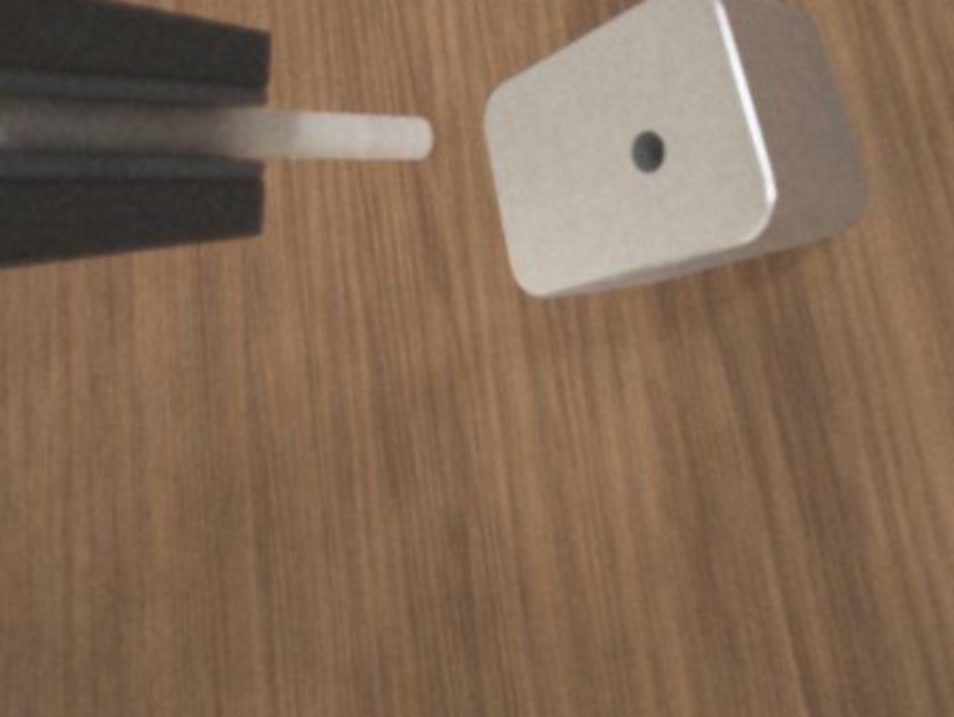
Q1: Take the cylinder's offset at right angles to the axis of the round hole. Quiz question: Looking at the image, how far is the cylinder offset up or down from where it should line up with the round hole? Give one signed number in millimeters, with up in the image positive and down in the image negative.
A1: +0.8 mm
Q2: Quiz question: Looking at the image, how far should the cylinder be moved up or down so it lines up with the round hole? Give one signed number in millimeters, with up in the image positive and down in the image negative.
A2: -0.8 mm
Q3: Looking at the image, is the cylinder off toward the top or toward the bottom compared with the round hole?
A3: It's off toward the top of the image.
